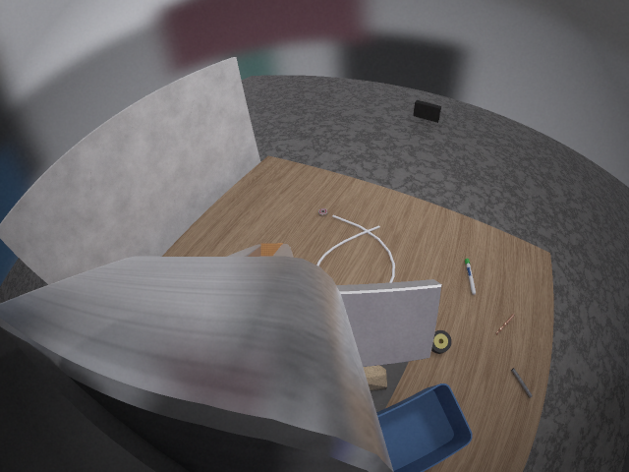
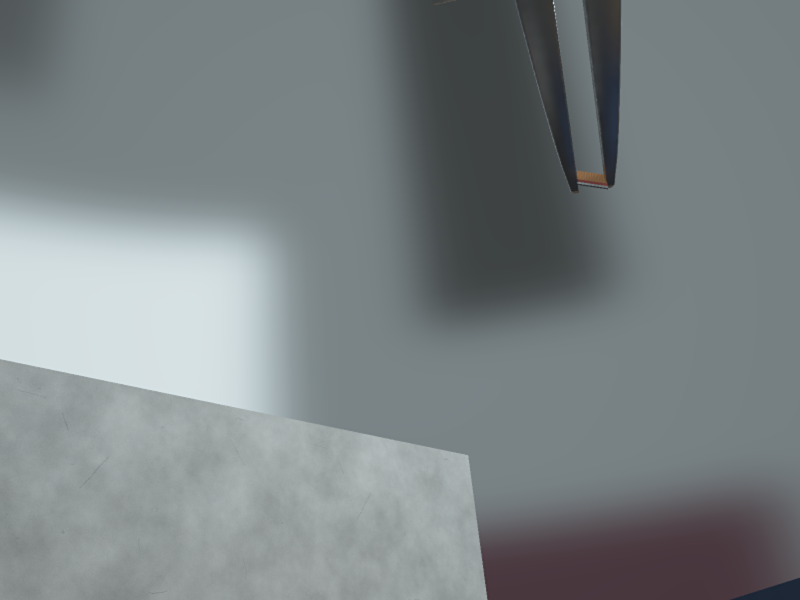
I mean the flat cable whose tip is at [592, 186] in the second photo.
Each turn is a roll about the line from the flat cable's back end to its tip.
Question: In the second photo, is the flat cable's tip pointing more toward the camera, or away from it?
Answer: toward
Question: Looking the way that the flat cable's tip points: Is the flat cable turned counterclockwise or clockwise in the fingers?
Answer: counterclockwise
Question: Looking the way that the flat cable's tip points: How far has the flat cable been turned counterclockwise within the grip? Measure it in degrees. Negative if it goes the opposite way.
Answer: 18
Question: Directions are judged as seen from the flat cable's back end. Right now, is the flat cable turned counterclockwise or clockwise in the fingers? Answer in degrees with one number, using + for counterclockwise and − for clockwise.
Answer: 18
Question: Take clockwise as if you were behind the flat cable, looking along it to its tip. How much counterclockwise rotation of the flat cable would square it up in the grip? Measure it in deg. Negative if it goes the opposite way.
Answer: -18
